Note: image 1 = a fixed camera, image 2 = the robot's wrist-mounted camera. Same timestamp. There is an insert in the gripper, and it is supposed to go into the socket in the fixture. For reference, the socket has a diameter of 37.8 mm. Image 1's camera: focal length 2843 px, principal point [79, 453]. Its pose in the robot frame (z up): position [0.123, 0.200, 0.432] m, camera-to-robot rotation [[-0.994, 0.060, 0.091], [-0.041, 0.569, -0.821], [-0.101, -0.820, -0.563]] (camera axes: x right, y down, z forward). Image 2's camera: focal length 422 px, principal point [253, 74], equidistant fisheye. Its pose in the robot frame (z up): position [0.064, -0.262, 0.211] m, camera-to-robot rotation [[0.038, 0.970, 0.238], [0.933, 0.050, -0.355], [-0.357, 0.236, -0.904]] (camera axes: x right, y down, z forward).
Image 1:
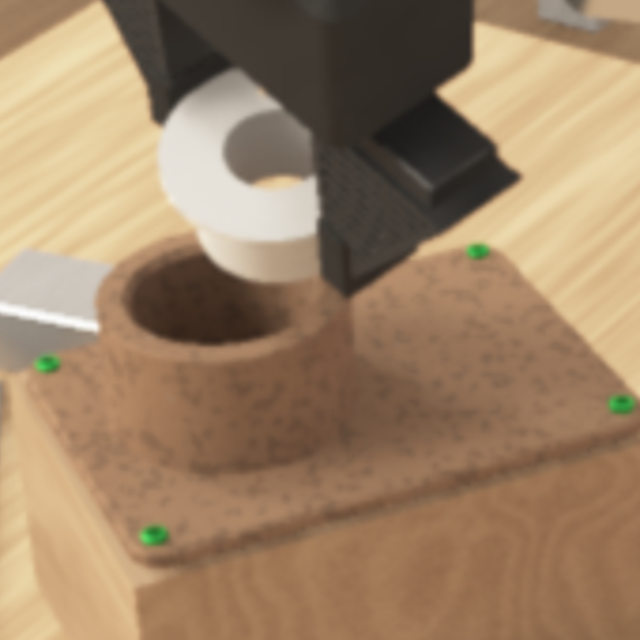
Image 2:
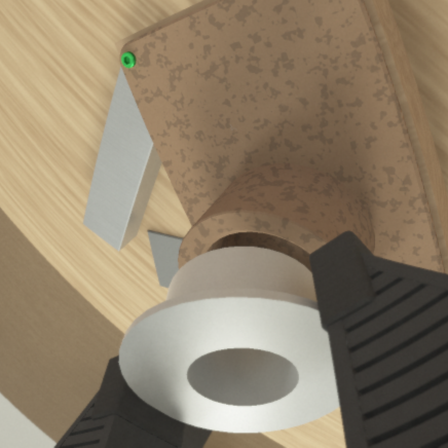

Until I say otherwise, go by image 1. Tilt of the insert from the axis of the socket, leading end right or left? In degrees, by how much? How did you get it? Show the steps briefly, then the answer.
Leading end at [280, 216]
20 mm back along its center line: [274, 150]
If it were straight, that would be at [274, 126]
The difference has a component of 1.8 px left
At about 5.2 px/mm, that's 1.8 / 5.2 = 0.3 mm
Its back end leans asin(0.3 / 20) = 1° that way, so its leading end points right
Answer: Right, 1°
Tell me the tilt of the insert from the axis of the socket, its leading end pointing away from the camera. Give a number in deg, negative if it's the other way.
21
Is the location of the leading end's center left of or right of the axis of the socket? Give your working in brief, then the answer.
Leading end at [280, 216], socket at [222, 291]
Gap along the axis ≈ 17.8 mm
Pushed straight in, it lands at [285, 293]
Its miss has a component of 63.4 px right
Scale that way ≈ 4.97 px/mm
Offset = 63.4 / 4.97 = 12.8 mm
Answer: Right
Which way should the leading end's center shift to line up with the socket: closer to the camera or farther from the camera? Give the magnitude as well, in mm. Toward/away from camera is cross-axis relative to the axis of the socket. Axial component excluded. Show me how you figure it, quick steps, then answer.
Image 1: leading end at [280, 216], socket at [222, 291]
Image 2: leading end at [244, 304], socket at [263, 292]
Let g be the gap along the axis, d the offset away from image 1's camera, and s the offset to the right in image 1
s ≈ 12.8 mm
In image 1 it looks 13.7 mm out along the axis: 0.85 g + 0.52 d - 0.01 s = 13.7
In image 2 it looks -2.3 mm across the axis (right is positive): -0.92 d - 0.38 s = -2.3
Solving: g = 18.0 mm, d = -2.8 mm
Answer: Farther, 2.8 mm
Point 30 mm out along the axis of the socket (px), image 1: [210, 160]
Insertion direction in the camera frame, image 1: [0.10, 0.82, 0.56]
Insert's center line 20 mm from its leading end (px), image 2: [242, 378]
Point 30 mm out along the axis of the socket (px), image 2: [216, 376]
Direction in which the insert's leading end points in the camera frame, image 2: [0.00, -0.24, 0.97]
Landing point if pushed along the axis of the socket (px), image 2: [271, 257]
